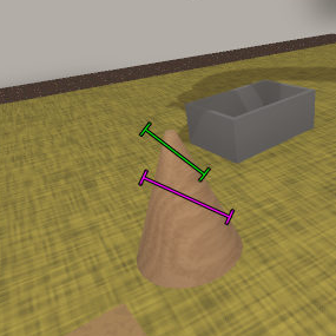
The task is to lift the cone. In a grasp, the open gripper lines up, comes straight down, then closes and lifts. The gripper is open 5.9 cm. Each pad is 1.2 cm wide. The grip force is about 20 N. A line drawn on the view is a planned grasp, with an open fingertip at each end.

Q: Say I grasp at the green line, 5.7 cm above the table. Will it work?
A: Yes
